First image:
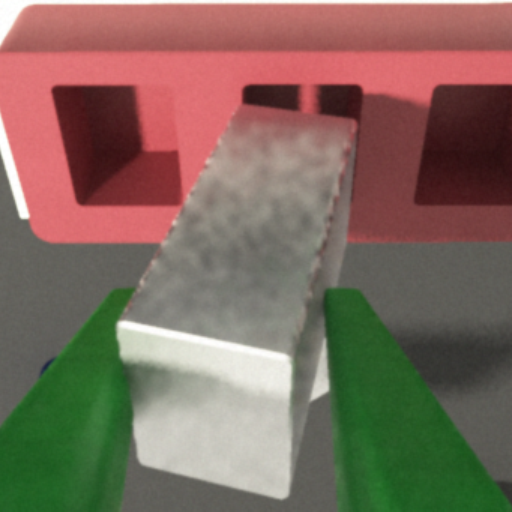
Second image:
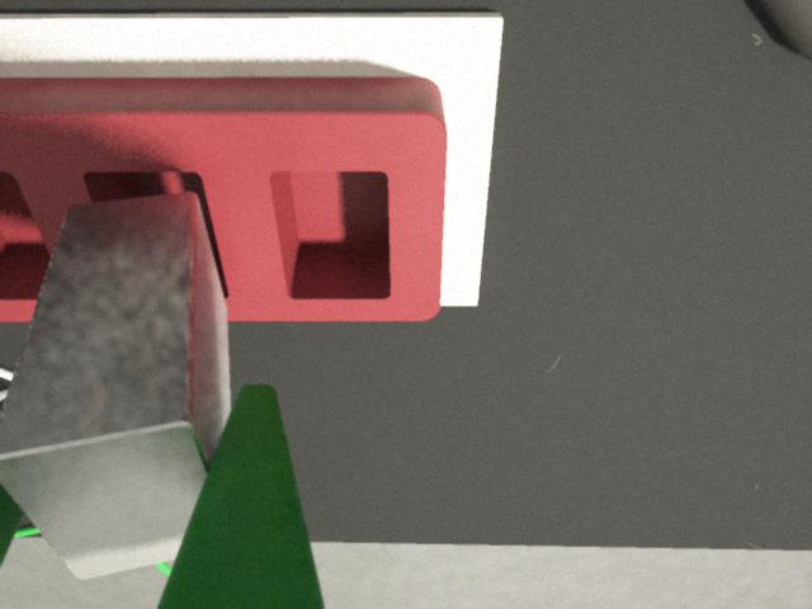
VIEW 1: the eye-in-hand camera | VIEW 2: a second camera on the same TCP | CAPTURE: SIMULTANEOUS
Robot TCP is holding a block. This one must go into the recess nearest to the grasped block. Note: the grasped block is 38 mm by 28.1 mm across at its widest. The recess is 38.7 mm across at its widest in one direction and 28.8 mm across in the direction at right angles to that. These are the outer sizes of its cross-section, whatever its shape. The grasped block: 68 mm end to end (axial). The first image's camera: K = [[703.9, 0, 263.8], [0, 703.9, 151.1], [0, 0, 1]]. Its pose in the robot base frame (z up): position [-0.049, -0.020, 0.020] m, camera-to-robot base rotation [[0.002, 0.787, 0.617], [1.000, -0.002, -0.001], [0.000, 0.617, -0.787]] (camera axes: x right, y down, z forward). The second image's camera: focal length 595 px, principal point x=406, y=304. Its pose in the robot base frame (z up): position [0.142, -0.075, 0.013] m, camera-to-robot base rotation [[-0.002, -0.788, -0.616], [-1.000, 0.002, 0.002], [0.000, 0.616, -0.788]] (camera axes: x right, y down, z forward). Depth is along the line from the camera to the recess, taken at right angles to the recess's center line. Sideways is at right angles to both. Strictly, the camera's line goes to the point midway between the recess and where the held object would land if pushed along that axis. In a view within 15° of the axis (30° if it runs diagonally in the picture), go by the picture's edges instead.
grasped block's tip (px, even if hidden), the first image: x=293, y=178
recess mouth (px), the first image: x=300, y=149
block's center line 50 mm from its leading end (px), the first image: x=236, y=336
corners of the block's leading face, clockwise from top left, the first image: x=238, y=104, x=356, y=120, x=344, y=245, x=240, y=227
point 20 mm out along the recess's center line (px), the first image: x=303, y=202
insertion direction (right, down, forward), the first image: [0.00, -0.62, 0.79]
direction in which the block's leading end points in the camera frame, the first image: [0.24, -0.55, 0.80]
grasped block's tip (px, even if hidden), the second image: x=154, y=264
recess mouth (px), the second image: x=161, y=240
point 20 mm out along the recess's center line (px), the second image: x=133, y=285
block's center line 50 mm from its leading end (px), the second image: x=137, y=425
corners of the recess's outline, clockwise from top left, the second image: x=80, y=171, x=200, y=171, x=230, y=299, x=127, y=299
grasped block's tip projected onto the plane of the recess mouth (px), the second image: x=168, y=240
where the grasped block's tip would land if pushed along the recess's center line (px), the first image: x=292, y=149
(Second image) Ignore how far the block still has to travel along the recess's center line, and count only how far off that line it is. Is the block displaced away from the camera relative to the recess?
No
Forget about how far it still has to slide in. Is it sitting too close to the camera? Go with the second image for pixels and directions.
Yes
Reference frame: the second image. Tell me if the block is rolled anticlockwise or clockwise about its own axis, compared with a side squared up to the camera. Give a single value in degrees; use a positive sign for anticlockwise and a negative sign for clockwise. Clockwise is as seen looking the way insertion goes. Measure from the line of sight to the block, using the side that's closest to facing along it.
+19
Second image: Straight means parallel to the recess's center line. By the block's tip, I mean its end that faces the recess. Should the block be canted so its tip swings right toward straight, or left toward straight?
Right
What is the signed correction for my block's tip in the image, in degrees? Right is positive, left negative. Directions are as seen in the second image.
13°
